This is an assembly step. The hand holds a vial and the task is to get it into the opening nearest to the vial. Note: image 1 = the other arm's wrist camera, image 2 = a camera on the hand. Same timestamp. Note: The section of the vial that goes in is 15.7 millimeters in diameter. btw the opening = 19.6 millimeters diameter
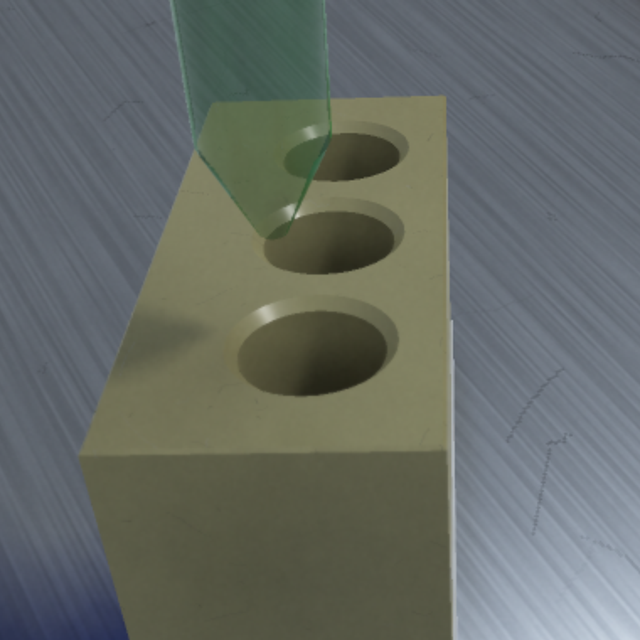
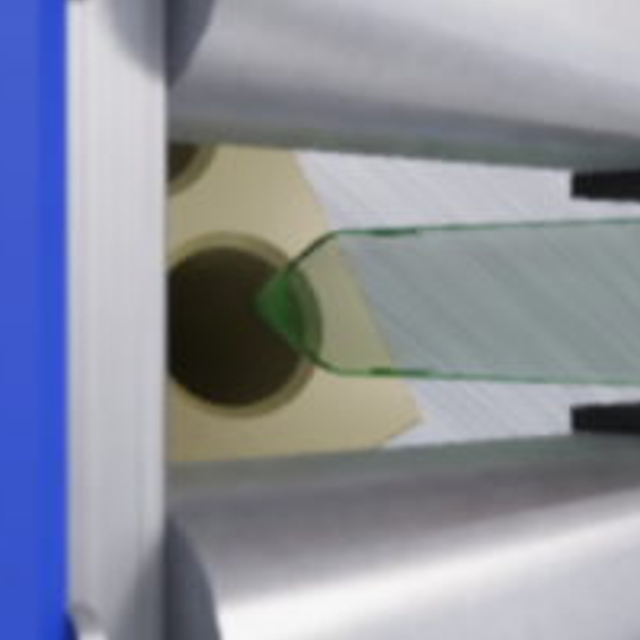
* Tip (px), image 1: (273, 228)
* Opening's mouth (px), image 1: (311, 342)
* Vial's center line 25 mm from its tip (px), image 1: (253, 49)
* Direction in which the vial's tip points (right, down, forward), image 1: [0.00, 0.65, 0.76]
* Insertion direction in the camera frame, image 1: [0.05, 0.79, 0.61]
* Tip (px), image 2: (270, 302)
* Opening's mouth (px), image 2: (236, 324)
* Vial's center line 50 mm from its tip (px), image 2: (583, 302)
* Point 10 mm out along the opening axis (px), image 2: (275, 310)
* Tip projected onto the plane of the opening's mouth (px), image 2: (206, 325)
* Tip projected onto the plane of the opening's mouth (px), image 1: (286, 336)
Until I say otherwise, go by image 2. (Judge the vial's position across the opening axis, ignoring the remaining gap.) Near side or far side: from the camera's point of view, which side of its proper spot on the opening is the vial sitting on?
Near side
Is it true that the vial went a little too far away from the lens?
No
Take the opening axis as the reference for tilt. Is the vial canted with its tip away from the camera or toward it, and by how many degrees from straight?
Tip toward the camera, 4°
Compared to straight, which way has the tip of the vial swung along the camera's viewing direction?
Toward the camera
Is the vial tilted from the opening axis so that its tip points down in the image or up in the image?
Up
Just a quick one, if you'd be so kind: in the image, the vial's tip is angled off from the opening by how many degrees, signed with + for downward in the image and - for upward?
-11°
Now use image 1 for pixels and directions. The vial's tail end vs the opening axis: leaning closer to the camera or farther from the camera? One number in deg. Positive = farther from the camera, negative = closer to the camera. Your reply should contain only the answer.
-12
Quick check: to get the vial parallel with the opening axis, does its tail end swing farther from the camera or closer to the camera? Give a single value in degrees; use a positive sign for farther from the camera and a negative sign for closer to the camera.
12
